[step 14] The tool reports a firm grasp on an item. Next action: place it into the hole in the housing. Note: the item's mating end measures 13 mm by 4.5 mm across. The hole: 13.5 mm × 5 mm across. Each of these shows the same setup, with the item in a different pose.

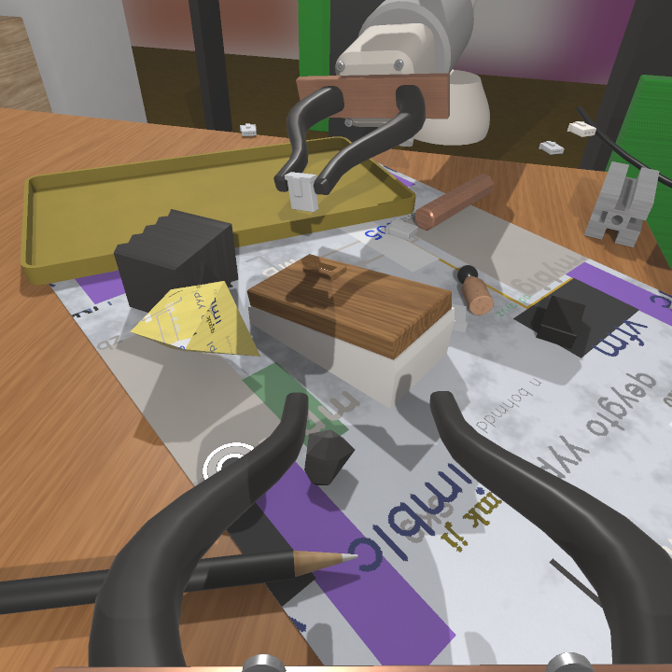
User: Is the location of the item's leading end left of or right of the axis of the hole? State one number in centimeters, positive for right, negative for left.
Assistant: -0.48
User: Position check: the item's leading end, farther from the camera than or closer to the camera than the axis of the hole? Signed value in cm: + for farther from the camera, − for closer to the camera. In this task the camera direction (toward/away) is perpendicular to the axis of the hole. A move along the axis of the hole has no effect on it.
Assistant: 0.28
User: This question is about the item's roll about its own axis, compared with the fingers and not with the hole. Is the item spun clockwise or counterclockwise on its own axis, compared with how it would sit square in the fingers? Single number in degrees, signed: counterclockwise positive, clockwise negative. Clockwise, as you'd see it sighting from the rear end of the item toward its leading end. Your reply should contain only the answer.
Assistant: -11
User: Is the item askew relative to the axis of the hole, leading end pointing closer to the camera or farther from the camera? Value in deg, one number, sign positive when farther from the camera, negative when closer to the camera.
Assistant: 0
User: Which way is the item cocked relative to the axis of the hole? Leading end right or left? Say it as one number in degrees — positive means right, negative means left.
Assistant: -1
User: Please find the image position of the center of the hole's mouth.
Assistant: [324, 266]
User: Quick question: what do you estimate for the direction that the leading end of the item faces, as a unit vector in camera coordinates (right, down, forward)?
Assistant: [0.10, 0.83, 0.55]

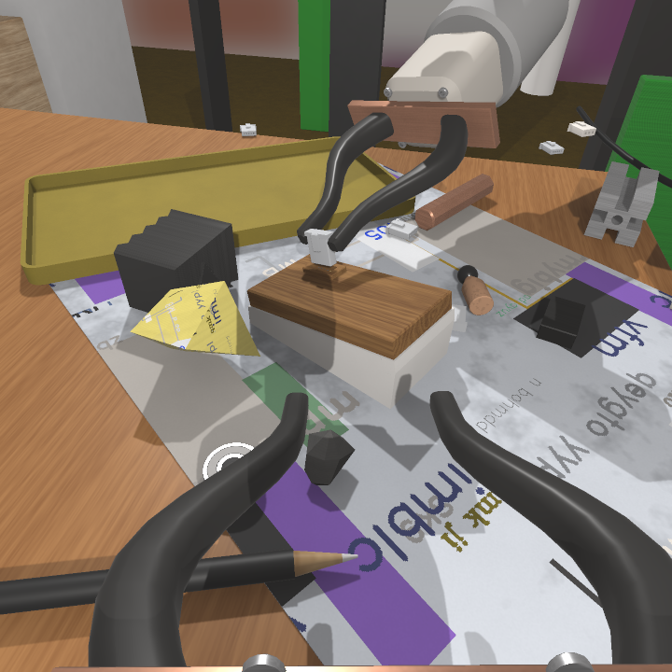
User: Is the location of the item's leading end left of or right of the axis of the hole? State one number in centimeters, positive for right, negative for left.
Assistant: 0.02
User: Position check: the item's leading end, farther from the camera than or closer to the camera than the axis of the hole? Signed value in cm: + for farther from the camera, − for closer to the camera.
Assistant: -0.17
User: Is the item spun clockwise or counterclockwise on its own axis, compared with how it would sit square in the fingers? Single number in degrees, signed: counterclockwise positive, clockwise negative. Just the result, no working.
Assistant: 0
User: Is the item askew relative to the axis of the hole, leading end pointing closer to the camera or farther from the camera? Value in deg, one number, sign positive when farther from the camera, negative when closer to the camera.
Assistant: -4
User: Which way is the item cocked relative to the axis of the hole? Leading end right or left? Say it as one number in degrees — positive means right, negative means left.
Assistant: 1
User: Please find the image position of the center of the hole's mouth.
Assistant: [324, 266]
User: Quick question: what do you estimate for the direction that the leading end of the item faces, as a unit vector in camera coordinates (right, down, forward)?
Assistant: [0.14, 0.86, 0.48]

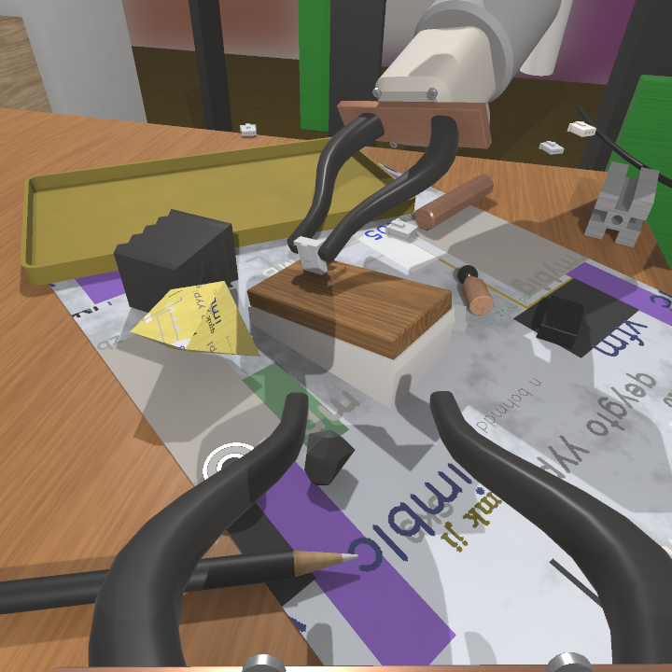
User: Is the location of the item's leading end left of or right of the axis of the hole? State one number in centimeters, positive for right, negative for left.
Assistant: -0.45
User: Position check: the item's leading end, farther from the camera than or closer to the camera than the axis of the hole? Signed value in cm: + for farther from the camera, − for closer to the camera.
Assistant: -0.37
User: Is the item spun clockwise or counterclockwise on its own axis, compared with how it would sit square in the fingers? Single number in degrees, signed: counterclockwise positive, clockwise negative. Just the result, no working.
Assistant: 0
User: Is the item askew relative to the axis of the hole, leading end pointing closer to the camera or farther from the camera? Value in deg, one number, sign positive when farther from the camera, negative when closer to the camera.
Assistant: 4
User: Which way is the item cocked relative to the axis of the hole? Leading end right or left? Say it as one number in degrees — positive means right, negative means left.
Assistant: 4
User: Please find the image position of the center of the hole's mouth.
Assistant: [324, 266]
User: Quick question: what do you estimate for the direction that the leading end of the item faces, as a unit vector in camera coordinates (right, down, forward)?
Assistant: [0.18, 0.78, 0.60]

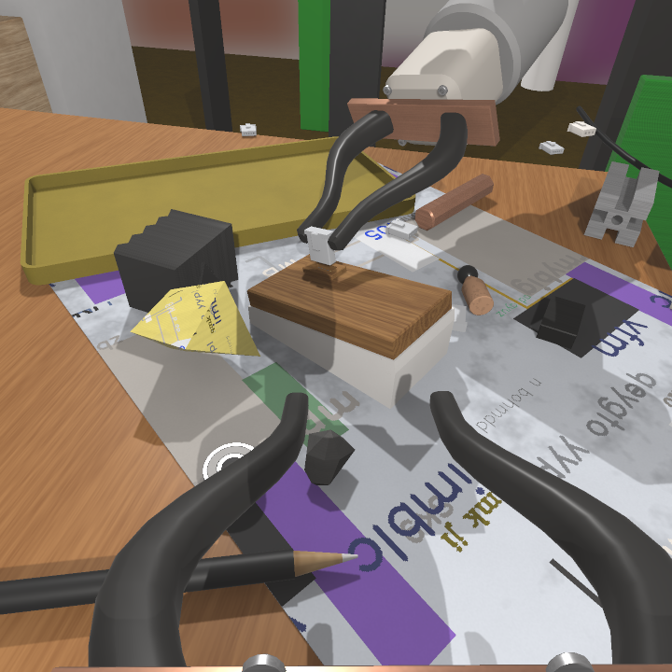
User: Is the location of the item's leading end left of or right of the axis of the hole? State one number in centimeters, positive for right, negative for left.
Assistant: 0.00
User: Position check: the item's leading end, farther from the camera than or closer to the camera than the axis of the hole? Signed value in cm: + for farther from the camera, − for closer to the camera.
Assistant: 0.00
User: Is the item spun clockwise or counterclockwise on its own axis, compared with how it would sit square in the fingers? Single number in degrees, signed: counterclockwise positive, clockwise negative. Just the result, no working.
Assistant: 0
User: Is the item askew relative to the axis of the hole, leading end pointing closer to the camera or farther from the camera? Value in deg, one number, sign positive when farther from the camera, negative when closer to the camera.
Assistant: 0
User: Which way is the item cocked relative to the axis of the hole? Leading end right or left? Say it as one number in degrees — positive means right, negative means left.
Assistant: 0
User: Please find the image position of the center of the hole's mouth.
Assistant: [324, 266]
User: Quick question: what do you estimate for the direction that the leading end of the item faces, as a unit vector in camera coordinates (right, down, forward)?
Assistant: [0.12, 0.83, 0.54]

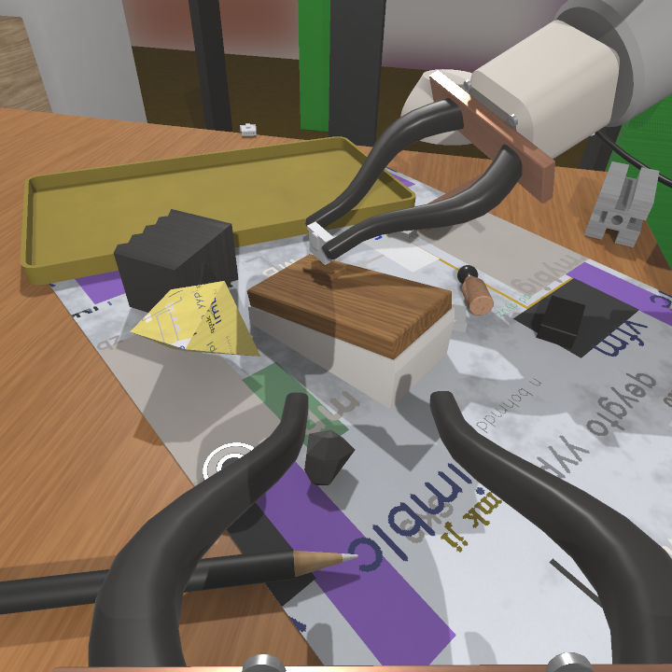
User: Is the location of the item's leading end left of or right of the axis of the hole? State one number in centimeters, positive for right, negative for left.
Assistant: -0.09
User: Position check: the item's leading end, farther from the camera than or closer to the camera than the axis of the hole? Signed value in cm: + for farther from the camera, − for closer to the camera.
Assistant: 0.58
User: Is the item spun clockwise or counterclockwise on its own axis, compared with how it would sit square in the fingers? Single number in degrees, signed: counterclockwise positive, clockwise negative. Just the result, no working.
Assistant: 12
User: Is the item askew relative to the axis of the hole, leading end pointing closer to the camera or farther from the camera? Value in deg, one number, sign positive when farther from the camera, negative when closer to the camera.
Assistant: 19
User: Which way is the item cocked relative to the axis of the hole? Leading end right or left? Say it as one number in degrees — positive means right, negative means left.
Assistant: -6
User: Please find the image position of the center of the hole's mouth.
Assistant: [324, 266]
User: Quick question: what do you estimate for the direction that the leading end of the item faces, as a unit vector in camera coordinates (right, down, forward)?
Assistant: [-0.02, 0.62, 0.78]
